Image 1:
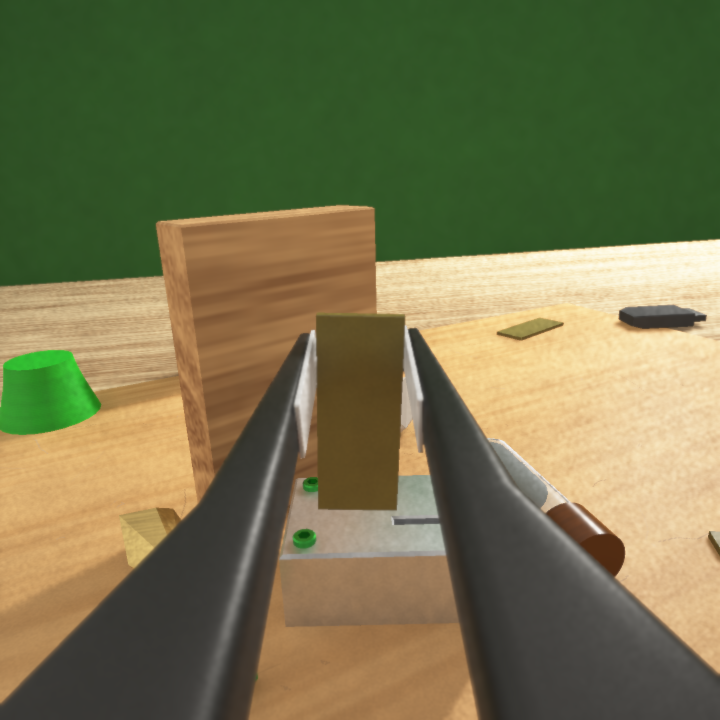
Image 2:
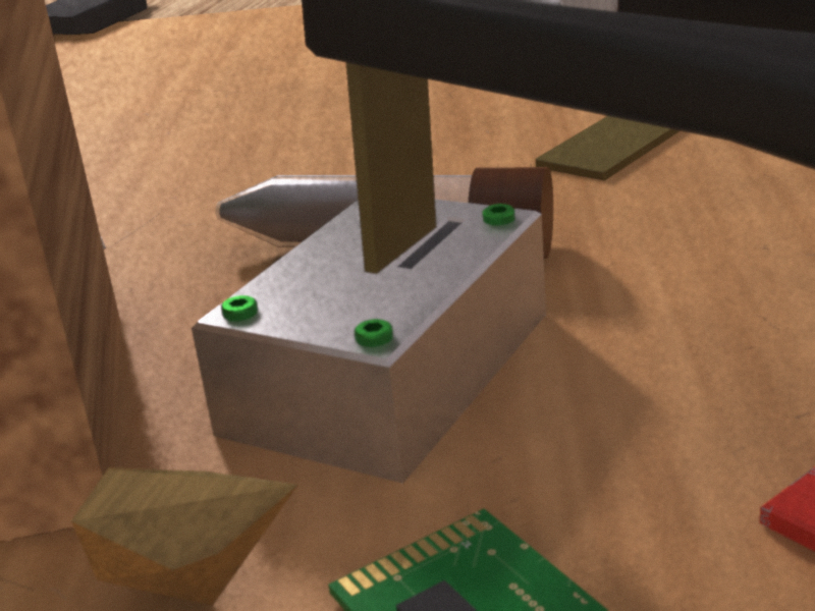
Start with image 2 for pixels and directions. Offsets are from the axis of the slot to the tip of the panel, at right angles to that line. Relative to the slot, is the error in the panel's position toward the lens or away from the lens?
Toward the lens

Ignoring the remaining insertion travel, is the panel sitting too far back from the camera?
No.

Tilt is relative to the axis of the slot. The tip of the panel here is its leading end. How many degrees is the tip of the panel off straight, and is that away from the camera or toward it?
2°, toward the camera

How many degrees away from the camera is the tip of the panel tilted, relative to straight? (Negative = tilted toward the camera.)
-2°

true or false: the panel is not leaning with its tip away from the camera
true

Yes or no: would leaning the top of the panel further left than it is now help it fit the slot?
yes

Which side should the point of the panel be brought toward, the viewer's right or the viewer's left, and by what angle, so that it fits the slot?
The viewer's right, 2°

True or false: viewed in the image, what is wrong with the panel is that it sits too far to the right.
False

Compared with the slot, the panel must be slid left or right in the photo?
Right
